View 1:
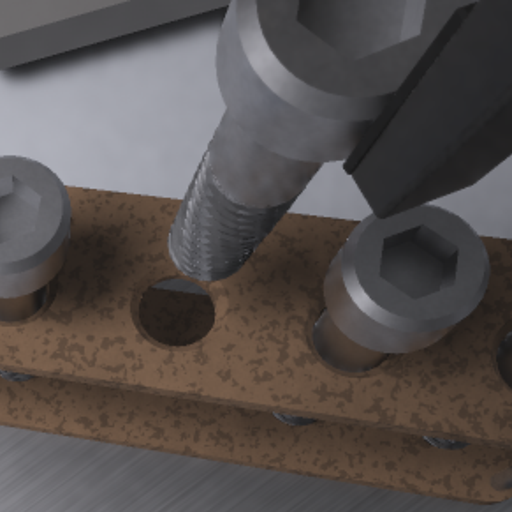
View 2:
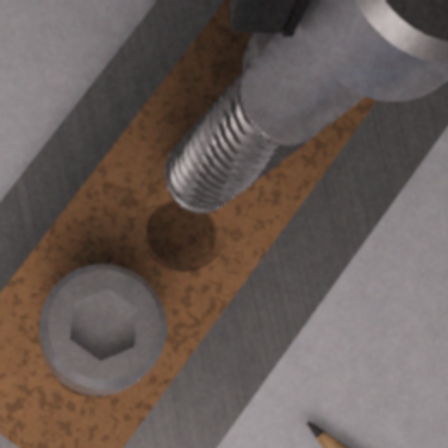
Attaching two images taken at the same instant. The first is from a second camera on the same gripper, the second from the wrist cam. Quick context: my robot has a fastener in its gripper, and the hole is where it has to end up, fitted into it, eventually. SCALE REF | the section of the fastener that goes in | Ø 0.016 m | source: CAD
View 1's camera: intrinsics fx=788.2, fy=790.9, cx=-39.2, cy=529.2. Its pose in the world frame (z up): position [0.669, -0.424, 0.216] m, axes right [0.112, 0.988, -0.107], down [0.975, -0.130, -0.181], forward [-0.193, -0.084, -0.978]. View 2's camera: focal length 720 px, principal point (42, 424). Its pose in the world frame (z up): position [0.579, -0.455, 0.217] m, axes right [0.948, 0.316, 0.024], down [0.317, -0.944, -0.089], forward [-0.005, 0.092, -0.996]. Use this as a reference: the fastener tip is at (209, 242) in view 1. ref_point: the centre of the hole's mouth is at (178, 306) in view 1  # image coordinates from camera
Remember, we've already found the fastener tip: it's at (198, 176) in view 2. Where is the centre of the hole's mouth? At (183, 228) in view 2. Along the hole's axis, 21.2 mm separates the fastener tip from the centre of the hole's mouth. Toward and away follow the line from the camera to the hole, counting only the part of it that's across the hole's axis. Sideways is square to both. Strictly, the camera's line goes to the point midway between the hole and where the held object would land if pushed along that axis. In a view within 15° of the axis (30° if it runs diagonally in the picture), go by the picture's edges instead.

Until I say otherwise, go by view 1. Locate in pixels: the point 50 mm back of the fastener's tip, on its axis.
(299, 96)
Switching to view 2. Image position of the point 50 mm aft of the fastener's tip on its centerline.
(344, 42)
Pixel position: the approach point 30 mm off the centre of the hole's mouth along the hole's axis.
(216, 173)
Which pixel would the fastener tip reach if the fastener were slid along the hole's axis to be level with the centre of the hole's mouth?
(177, 215)
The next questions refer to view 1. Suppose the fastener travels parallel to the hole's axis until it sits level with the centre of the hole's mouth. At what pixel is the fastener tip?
(189, 294)
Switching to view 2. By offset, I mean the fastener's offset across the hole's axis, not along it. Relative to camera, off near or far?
Far
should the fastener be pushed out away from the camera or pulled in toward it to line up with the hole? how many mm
pulled in toward the camera, 2.1 mm
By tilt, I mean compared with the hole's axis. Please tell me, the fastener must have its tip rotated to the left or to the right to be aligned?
To the right.
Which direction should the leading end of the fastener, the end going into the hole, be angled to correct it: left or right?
right
